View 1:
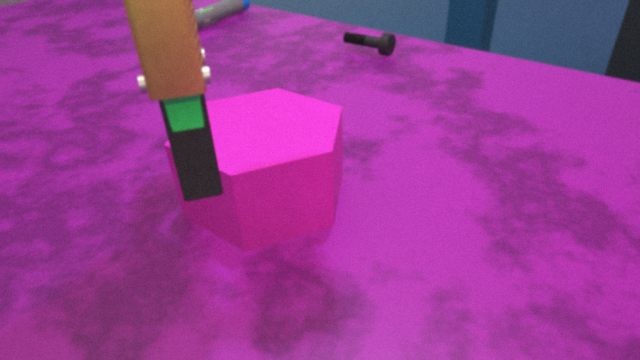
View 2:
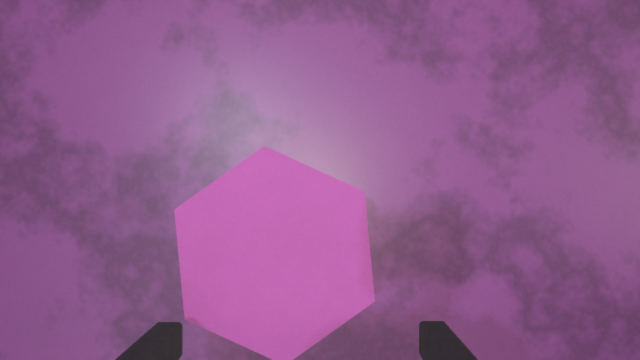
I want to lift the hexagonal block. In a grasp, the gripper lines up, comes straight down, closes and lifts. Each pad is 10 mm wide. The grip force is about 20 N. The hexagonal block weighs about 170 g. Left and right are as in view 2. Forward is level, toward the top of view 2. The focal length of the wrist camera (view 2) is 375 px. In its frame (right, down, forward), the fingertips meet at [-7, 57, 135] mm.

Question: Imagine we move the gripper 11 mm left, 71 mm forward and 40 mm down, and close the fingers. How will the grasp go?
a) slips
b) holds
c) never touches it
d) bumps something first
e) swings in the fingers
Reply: a
